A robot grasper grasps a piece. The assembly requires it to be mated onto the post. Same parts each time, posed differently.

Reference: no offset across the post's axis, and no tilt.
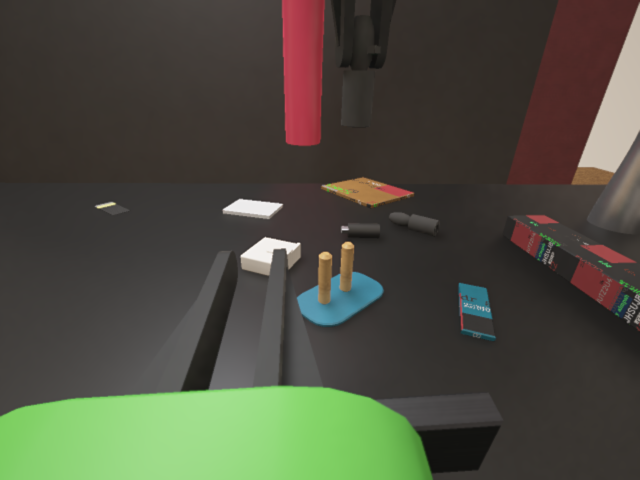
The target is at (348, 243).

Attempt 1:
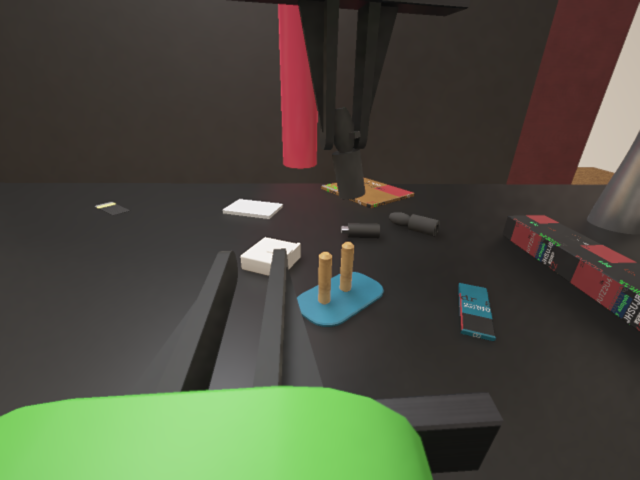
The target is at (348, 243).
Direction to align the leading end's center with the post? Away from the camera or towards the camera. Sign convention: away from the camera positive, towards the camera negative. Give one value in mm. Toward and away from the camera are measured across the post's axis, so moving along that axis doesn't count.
-1.4

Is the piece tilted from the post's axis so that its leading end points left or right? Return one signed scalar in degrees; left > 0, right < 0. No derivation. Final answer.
-12
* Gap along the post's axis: 28.2 mm

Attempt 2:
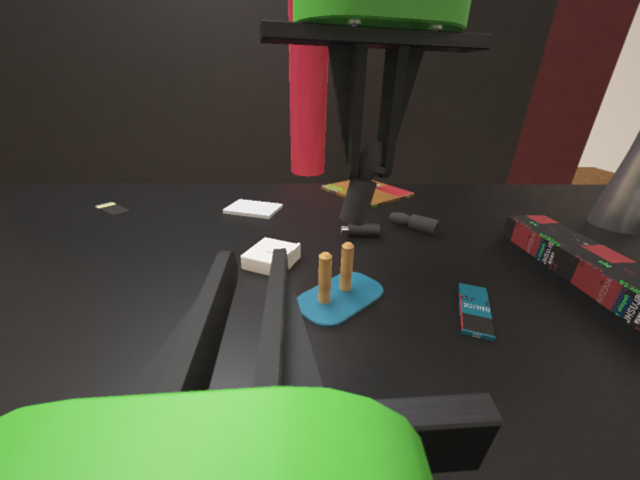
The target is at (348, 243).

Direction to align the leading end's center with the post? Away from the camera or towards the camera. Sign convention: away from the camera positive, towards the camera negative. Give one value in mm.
-0.9

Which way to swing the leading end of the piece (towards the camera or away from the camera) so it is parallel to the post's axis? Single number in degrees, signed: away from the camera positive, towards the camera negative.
5

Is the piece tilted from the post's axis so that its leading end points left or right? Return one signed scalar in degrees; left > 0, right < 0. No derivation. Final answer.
12
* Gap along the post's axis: 13.6 mm

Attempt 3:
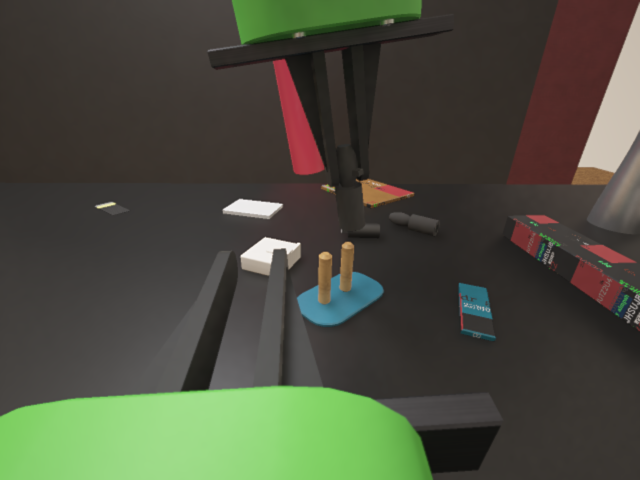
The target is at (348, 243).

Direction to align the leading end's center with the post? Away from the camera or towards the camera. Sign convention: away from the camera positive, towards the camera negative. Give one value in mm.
1.2

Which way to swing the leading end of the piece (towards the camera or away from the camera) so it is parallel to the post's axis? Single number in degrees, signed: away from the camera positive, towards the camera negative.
-3

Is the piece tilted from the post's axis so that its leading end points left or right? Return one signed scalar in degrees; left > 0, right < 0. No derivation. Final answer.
-9
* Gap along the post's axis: 11.7 mm

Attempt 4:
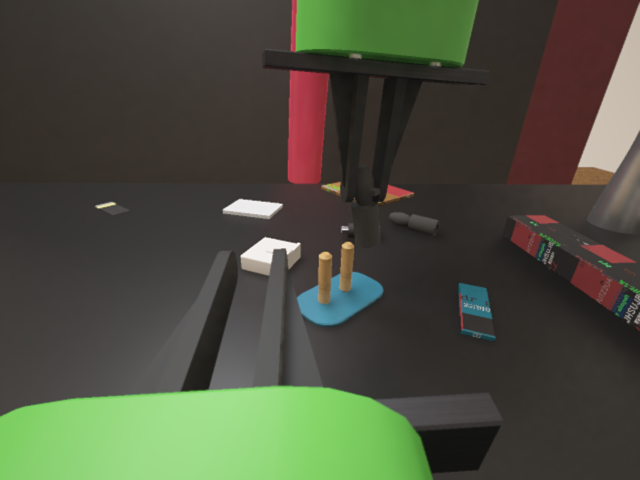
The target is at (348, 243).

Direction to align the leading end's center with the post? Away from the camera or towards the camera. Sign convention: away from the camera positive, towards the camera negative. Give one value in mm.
-2.0

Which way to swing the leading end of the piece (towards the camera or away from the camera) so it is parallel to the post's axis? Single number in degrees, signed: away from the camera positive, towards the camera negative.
-3

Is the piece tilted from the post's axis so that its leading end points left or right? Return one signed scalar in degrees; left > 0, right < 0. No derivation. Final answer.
-9
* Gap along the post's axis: 1.3 mm

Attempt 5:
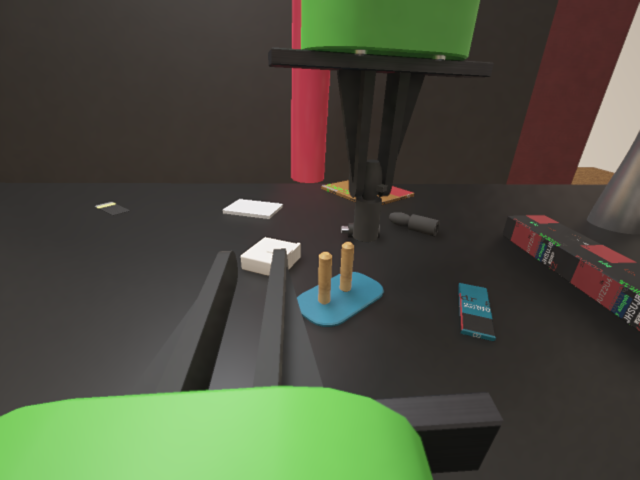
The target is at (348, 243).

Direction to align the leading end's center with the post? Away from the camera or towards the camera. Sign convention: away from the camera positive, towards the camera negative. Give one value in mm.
-4.4

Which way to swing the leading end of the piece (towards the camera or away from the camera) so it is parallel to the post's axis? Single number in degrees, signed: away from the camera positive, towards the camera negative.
-2

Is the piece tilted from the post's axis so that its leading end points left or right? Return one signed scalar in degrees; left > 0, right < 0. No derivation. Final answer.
1
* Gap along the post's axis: 3.0 mm

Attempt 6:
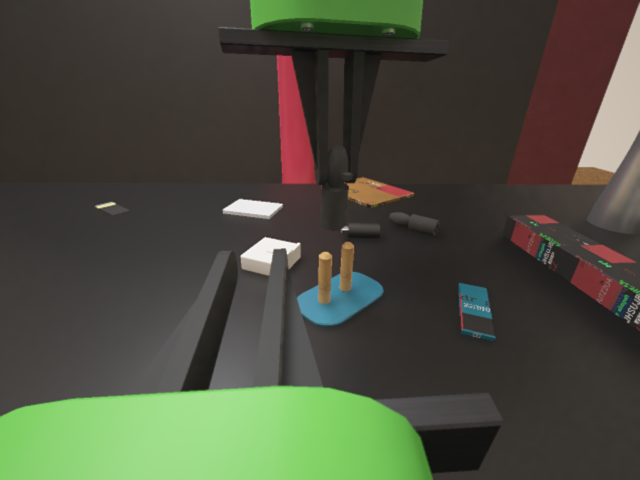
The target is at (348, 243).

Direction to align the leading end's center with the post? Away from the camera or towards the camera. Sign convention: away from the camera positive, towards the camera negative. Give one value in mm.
-2.0

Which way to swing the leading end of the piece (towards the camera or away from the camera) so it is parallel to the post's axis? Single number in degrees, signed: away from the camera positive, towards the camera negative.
-7

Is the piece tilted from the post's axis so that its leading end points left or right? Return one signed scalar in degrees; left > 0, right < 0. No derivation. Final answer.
2
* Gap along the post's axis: 10.5 mm
